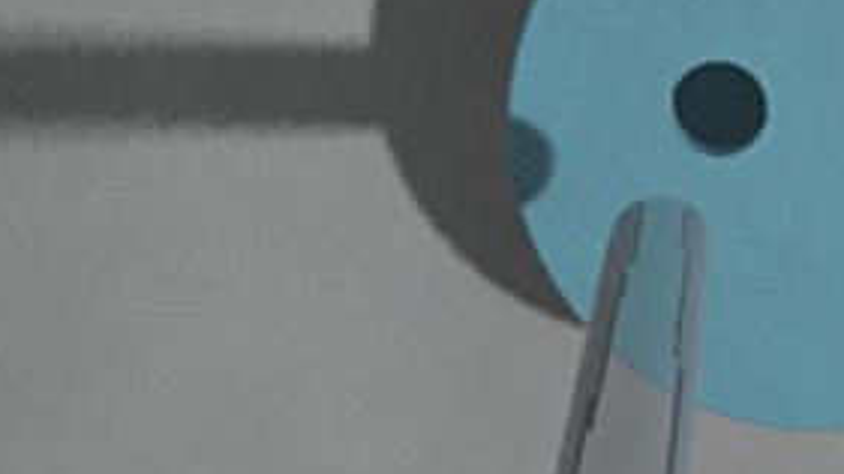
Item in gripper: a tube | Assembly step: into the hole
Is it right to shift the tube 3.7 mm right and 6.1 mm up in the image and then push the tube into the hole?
Not yet. Swing the tube's tail end 2° left, pivoting on its tip. Then make that move, and push it straight in.
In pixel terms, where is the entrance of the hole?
[718, 109]
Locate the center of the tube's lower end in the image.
[659, 246]
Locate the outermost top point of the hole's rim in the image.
[718, 61]
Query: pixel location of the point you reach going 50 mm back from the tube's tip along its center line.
[629, 438]
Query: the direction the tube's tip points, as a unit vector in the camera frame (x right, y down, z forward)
[-0.02, -0.18, 0.98]
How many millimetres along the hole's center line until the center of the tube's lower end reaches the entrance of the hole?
Hard to tell from nearly end-on: about 11 to 38 mm. A look from the side would help.
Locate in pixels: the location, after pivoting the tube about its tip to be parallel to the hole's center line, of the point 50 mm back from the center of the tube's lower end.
[602, 436]
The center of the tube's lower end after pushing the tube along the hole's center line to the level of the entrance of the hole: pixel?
[684, 165]
